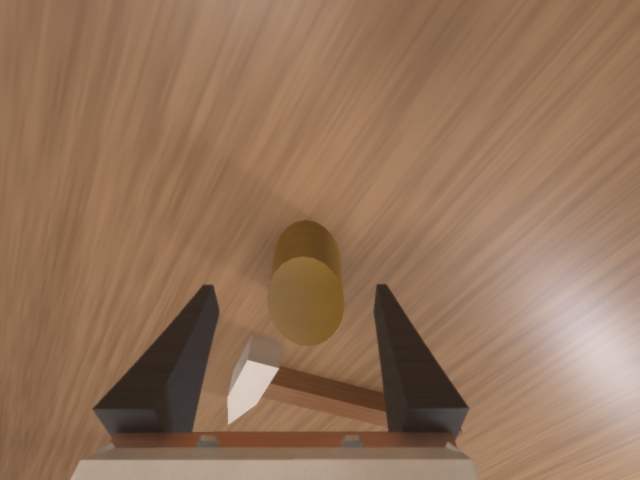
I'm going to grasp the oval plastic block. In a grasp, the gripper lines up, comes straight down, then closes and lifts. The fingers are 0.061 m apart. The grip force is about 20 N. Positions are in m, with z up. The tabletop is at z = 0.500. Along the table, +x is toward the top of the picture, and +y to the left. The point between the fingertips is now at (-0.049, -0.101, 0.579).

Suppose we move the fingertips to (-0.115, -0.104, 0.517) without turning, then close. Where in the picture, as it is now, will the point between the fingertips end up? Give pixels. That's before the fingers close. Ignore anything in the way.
(309, 302)

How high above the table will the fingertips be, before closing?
0.017 m

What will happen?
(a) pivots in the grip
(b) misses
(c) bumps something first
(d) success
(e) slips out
d

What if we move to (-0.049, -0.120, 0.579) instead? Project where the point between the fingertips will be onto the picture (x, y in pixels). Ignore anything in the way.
(344, 297)

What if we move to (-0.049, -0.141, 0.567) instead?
(393, 277)

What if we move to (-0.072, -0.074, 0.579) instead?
(233, 337)

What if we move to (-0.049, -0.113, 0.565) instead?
(326, 274)

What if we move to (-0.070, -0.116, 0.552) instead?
(332, 287)

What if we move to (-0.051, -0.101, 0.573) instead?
(296, 290)

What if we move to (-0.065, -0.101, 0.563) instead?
(299, 297)

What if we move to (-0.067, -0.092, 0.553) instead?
(280, 285)
